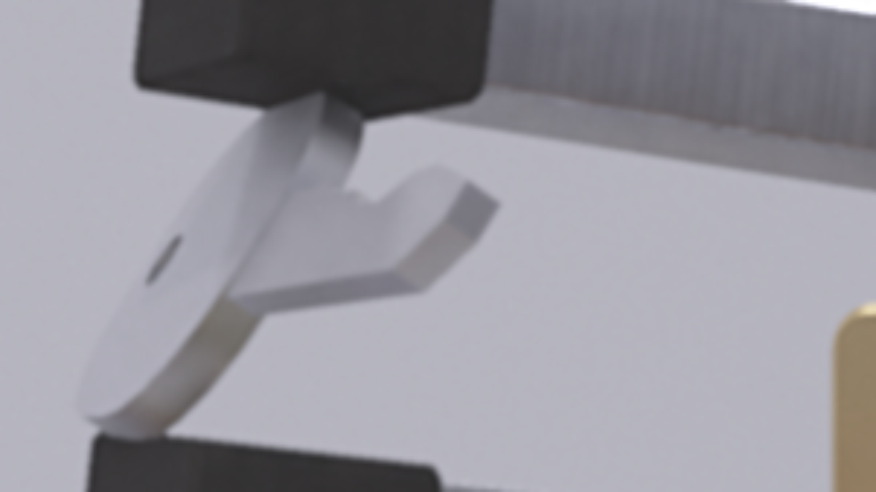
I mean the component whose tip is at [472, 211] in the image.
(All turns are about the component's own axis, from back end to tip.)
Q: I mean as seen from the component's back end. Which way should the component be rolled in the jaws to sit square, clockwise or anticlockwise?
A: clockwise

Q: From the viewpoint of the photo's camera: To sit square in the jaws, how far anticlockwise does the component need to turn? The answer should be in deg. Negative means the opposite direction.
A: 27

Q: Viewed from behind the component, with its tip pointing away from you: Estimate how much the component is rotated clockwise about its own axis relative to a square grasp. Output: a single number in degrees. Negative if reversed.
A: -27

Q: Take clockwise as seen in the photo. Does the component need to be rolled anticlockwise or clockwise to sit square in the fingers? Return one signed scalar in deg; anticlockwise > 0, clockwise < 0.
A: 27
